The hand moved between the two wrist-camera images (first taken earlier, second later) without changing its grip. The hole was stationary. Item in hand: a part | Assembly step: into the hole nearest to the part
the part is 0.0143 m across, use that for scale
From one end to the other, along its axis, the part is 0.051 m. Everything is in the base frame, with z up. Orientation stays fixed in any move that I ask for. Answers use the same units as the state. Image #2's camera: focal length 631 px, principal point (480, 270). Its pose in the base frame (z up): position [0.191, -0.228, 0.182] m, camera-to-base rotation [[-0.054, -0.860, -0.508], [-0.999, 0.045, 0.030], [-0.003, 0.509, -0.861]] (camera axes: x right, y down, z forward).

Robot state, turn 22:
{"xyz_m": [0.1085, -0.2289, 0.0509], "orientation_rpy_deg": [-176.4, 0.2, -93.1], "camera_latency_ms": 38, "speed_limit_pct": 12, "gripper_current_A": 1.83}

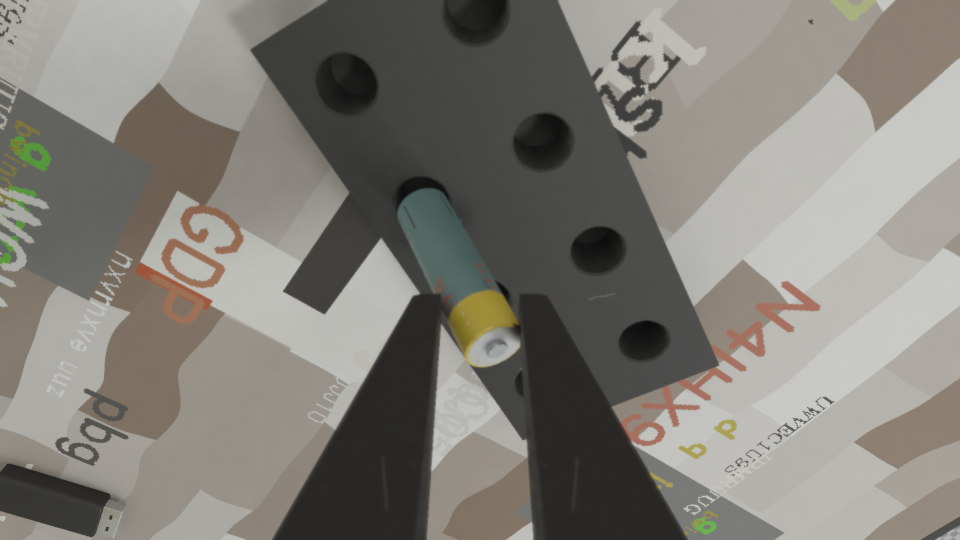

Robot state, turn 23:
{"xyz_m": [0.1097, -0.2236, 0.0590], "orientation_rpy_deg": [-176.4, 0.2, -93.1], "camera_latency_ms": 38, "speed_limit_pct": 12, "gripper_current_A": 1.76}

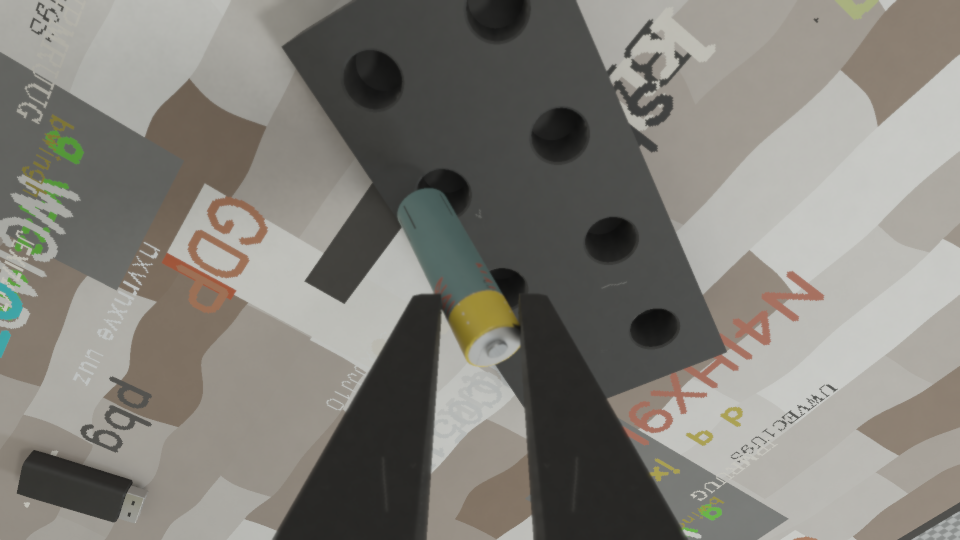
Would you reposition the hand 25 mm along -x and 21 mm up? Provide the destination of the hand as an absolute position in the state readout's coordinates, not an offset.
[0.0847, -0.2236, 0.0800]

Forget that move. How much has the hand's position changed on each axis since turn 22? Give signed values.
[0.0012, 0.0053, 0.0081]
